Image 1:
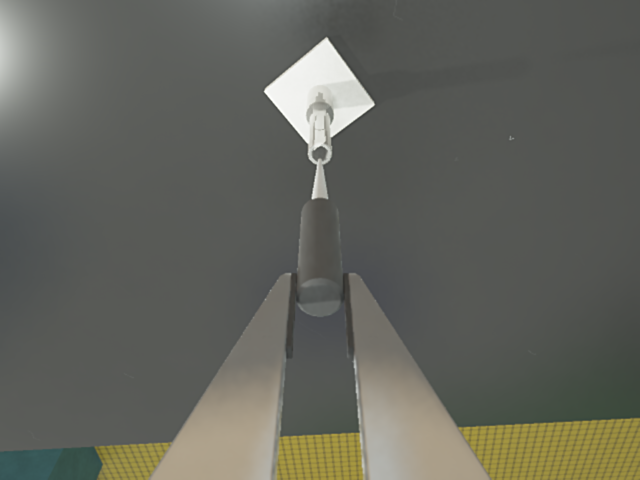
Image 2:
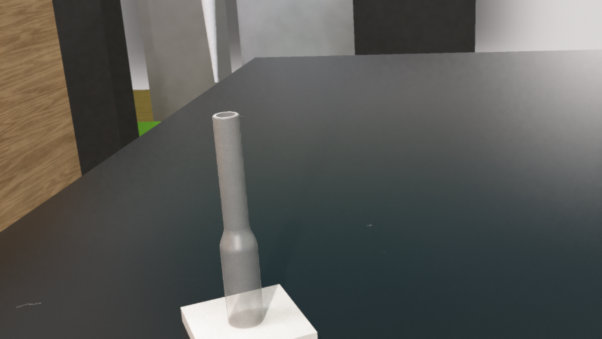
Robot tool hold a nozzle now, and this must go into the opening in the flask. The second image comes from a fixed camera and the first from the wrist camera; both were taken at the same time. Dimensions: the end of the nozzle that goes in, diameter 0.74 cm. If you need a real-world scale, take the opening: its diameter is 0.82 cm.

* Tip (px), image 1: (320, 160)
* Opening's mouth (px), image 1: (319, 154)
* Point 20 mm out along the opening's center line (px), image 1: (319, 170)
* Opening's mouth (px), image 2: (225, 114)
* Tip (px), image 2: (216, 81)
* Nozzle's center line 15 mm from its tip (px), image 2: (212, 45)
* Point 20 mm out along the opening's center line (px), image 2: (220, 67)
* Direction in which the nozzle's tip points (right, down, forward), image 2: [0.06, 0.94, 0.32]
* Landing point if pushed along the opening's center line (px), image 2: (219, 114)
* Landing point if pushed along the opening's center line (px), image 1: (320, 148)

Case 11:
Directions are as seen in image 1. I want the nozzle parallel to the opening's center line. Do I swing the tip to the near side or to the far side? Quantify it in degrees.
0 degrees

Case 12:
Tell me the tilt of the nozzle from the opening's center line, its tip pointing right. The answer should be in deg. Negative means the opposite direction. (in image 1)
0

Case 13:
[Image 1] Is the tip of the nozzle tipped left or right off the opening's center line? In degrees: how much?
0 degrees

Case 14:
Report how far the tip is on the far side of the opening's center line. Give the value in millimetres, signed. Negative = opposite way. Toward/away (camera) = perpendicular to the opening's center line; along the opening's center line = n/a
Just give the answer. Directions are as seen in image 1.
-2.6
